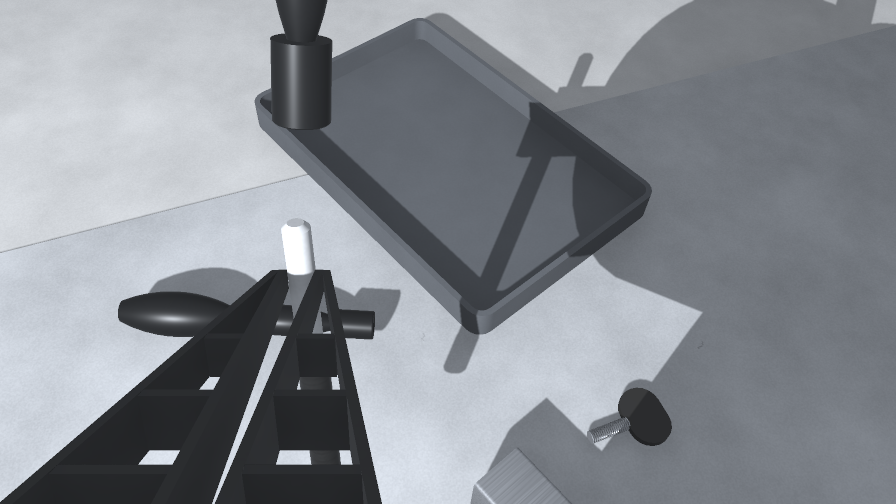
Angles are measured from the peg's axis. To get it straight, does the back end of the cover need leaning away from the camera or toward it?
Toward the camera
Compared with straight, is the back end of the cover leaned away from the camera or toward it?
Away from the camera
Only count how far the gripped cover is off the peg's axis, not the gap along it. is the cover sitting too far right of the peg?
yes
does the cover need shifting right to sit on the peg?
no
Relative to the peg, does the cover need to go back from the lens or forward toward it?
Back from the lens, 1 mm.
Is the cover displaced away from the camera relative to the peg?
No
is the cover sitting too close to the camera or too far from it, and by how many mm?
too close to the camera, 1 mm
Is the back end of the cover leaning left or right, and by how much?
Right, 6.1°
